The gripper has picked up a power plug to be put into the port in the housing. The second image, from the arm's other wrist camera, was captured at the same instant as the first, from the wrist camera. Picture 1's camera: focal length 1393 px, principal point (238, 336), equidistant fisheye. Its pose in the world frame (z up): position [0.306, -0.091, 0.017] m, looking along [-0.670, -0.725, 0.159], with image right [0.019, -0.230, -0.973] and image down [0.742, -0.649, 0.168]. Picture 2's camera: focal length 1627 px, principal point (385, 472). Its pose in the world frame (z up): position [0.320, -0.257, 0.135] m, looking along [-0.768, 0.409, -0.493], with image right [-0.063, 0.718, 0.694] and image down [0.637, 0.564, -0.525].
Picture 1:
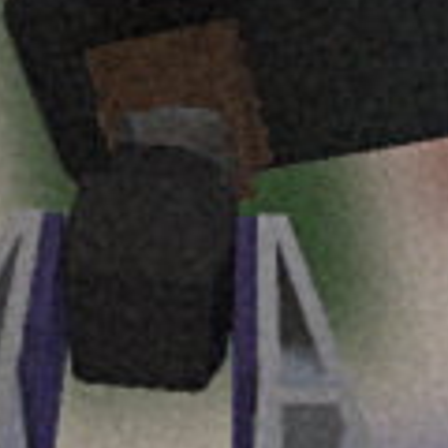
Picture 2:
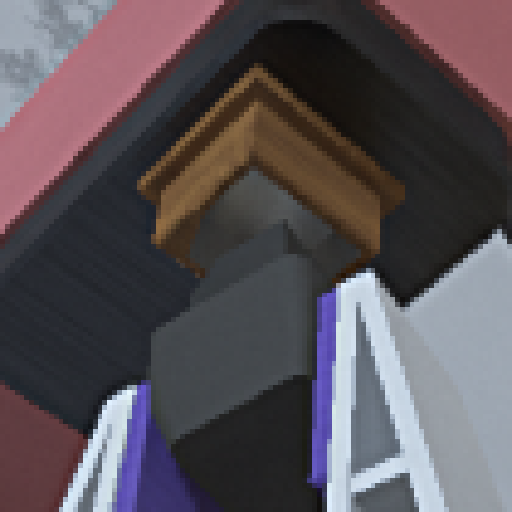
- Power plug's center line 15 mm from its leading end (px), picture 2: (277, 386)
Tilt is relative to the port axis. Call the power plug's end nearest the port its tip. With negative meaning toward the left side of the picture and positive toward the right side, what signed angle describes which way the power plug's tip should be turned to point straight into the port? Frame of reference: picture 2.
+5°
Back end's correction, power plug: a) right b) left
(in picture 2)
b
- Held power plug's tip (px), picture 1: (169, 195)
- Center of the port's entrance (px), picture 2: (266, 249)
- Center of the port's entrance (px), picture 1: (178, 157)
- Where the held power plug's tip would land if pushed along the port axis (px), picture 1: (172, 153)
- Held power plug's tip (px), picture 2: (271, 300)
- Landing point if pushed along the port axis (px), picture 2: (275, 250)
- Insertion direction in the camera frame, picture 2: [0.00, -0.68, 0.73]
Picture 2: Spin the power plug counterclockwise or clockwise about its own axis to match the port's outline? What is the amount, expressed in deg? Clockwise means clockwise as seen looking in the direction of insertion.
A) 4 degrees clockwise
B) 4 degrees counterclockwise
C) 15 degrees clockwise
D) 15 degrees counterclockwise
D
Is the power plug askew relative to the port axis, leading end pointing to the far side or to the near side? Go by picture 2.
Far side
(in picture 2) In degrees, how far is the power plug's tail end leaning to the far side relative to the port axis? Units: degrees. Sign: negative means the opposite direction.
-2
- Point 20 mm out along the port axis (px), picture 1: (172, 253)
